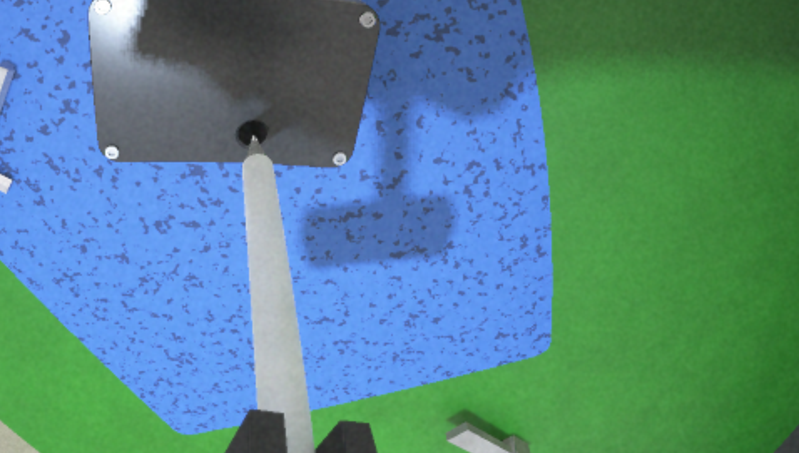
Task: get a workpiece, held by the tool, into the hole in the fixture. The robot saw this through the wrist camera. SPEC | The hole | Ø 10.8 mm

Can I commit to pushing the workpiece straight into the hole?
Yes. It's lined up and straight, so guide it straight in.
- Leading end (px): (253, 136)
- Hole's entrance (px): (252, 134)
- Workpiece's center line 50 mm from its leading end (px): (262, 213)
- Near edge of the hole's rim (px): (250, 122)
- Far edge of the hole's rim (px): (255, 147)
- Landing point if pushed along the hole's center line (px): (253, 134)
